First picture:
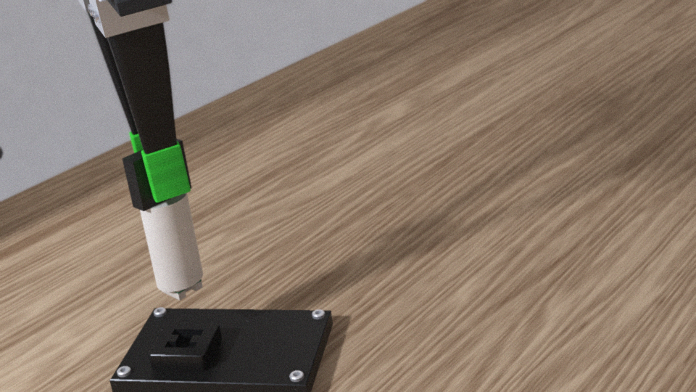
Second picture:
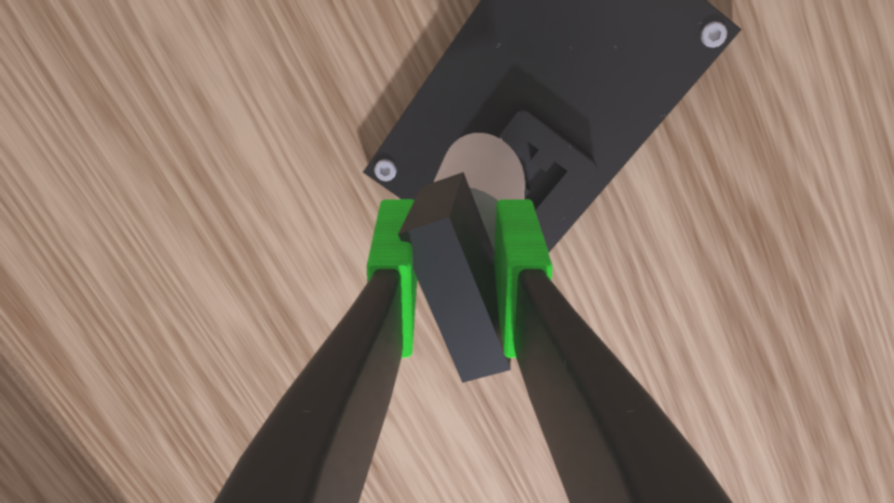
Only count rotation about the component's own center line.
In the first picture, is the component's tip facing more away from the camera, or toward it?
away
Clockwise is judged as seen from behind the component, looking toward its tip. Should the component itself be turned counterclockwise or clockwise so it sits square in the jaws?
clockwise
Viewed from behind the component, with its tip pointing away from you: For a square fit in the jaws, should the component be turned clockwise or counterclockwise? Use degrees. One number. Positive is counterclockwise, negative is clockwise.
-21
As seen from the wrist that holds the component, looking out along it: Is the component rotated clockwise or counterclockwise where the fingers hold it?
counterclockwise
